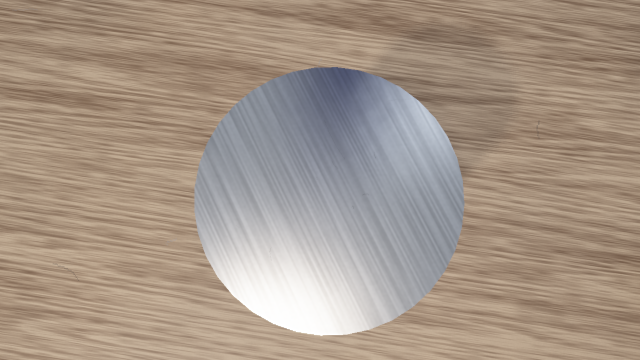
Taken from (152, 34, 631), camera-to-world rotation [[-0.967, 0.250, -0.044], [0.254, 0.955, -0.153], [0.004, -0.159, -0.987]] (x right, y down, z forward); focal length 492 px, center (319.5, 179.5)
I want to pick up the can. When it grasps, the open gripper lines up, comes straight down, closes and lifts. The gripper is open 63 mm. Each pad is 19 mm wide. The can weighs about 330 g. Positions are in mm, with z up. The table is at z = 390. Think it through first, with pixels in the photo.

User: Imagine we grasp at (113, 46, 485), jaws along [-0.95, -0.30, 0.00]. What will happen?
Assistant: Open fingertips: (369, 324) and (544, 208)
Their height above the table: 95 mm
Way in: a finger hits the can at (351, 333).
Answer: A finger hits the can on the way in.
